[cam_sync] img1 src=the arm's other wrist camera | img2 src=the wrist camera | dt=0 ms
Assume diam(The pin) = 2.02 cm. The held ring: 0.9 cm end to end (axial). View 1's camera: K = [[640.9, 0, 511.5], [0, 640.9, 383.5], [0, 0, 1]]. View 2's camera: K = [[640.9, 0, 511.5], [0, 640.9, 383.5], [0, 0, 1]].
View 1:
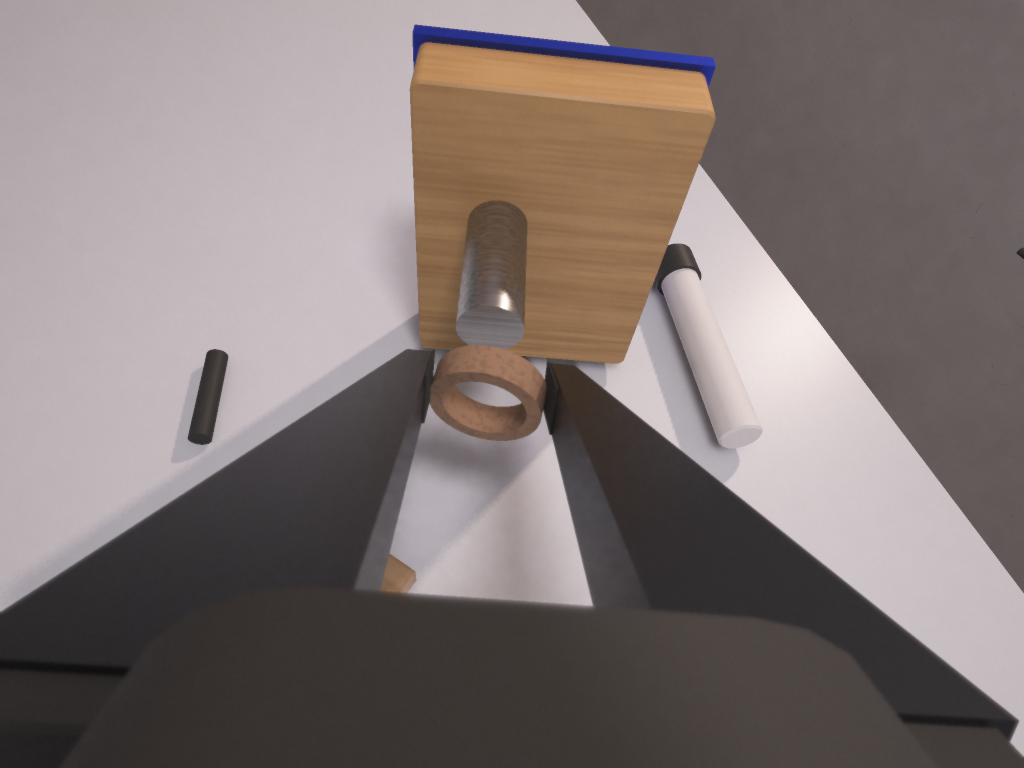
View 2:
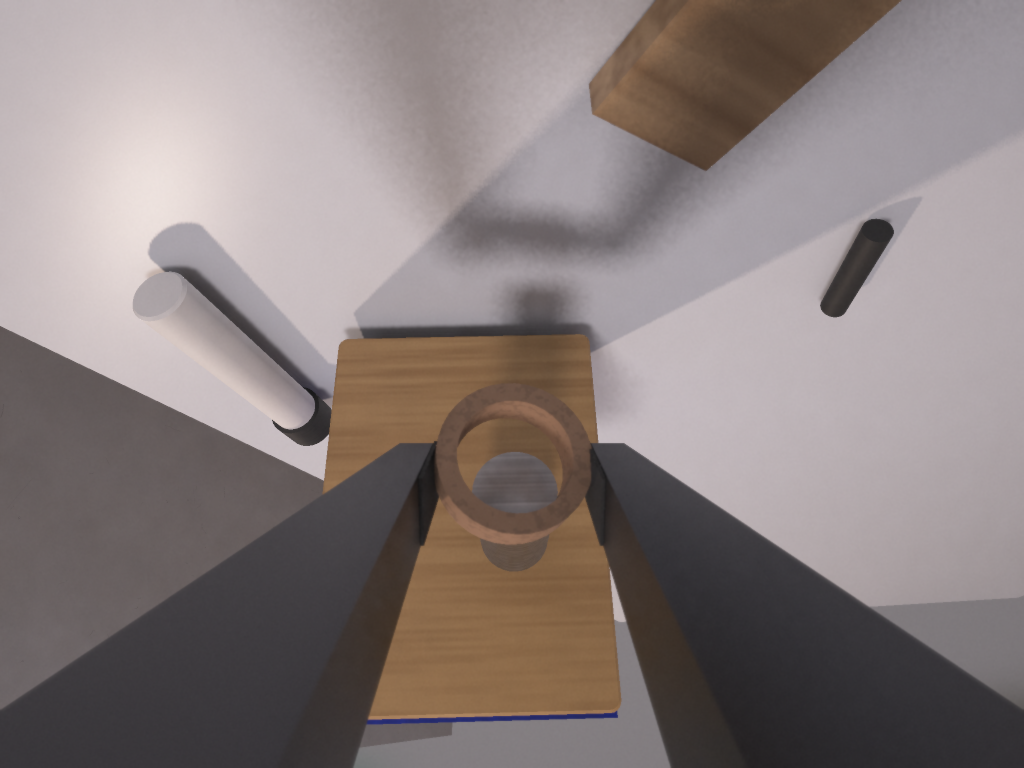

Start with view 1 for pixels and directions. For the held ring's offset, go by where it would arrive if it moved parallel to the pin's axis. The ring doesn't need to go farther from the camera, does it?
Yes, it does.
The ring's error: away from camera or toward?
Toward the camera.
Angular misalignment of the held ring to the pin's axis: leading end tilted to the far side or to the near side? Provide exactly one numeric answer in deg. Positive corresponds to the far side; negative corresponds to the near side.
1
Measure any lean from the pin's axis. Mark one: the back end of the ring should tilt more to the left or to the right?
right
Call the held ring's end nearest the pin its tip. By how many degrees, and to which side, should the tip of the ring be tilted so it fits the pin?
9° to the left
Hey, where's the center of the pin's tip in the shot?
(490, 329)
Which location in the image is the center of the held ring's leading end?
(491, 381)
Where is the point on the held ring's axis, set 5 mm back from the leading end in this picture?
(487, 396)
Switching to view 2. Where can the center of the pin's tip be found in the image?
(514, 492)
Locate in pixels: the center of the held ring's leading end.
(508, 469)
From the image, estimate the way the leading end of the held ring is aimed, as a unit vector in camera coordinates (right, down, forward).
[-0.16, 0.43, 0.89]
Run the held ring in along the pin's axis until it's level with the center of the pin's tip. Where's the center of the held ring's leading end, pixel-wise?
(508, 496)
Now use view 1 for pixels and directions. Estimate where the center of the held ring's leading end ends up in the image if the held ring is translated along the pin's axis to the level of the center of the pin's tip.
(495, 327)
